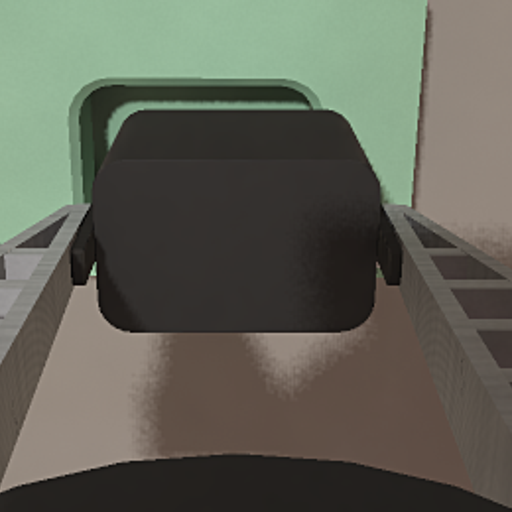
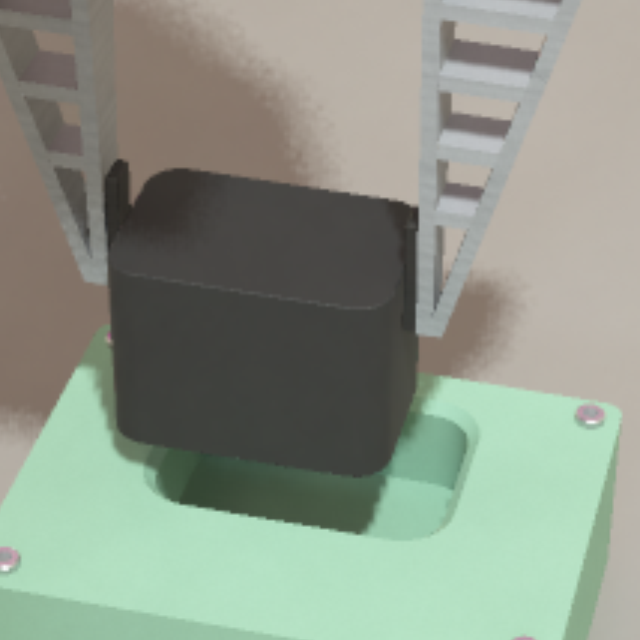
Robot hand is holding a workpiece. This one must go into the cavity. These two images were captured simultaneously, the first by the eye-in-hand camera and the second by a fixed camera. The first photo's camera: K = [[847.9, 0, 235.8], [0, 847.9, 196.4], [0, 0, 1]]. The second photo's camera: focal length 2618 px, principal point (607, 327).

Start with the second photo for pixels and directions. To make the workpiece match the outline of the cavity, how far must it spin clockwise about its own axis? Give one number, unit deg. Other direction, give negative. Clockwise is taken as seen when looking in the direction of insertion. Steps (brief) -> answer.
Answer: Across its leading end, its midline runs from (135, 382) to (404, 424)
Matched to the cavity, that would run from (135, 381) to (403, 425)
So it's rolled about 0°
Answer: 0
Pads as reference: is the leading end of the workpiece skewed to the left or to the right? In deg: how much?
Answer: 0°
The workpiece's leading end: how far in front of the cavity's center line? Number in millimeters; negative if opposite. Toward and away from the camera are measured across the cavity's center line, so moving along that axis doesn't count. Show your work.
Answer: The second photo: leading end at (269, 403), cavity at (314, 451)
The first photo: leading end at (235, 183), cavity at (197, 166)
Let g be the gap along the axis, d the offset away from the second photo's camera, and s the offset to the right in the second photo
s ≈ -7.9 mm
In the second photo it looks 8.4 mm out along the axis: 0.77 g + 0.64 d + 0.01 s = 8.4
In the first photo it looks 2.4 mm out along the axis: 0.3 g + 0.87 d + 0.38 s = 2.4
Solving: g = 8.2 mm, d = 3.4 mm
Answer: -3.4
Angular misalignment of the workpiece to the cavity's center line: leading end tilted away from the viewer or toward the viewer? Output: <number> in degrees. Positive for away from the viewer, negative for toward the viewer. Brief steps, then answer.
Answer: If it were straight, the workpiece would be seen about 51° from end-on
It's seen about 51° from end-on
Its tail end leans 51 - 51 = 0°
Answer: 0
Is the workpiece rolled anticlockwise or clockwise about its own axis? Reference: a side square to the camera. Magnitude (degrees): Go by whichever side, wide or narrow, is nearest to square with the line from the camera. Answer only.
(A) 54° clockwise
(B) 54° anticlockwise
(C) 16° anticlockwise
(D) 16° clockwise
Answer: D
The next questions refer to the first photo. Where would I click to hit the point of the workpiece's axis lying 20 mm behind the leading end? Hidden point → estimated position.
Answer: (236, 216)
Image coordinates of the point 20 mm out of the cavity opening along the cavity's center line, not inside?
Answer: (192, 196)
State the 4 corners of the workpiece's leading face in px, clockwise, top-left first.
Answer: (117, 109), (354, 108), (347, 253), (124, 253)
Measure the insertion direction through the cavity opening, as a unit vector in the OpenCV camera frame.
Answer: [0.00, -0.33, 0.94]
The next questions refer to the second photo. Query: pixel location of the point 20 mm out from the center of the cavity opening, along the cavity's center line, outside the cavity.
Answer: (314, 361)
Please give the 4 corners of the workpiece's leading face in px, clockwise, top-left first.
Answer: (162, 328), (424, 369), (382, 483), (106, 438)
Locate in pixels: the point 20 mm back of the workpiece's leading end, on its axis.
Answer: (267, 312)
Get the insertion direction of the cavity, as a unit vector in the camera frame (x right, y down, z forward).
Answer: [-0.07, 0.80, 0.60]
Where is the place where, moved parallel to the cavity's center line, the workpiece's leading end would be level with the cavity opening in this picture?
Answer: (269, 438)
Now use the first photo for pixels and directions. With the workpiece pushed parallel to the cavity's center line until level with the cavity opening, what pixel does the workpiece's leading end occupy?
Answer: (235, 171)
